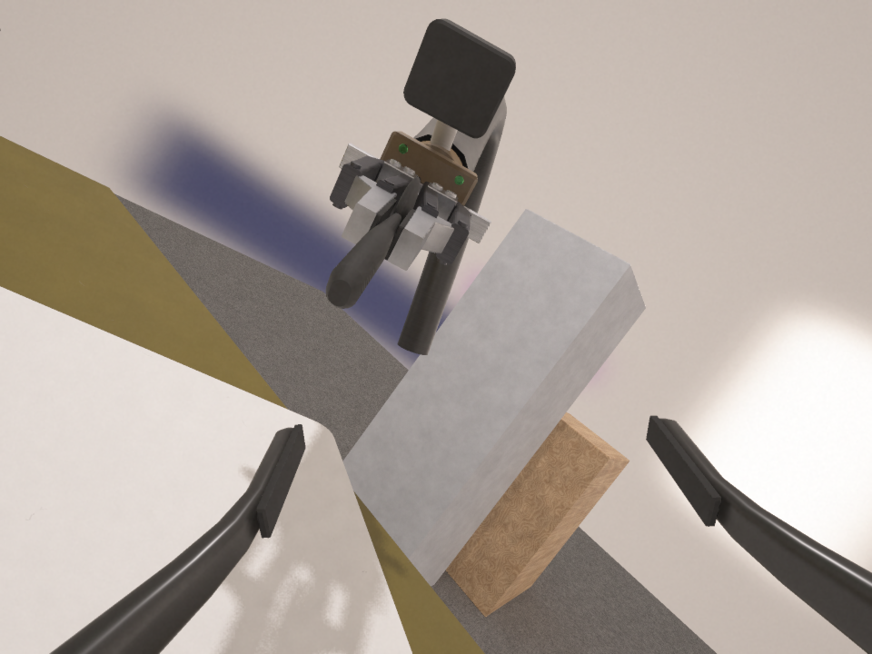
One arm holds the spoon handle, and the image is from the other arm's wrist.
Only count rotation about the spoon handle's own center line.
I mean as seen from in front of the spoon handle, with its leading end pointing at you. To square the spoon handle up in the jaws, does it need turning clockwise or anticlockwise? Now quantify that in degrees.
5° clockwise
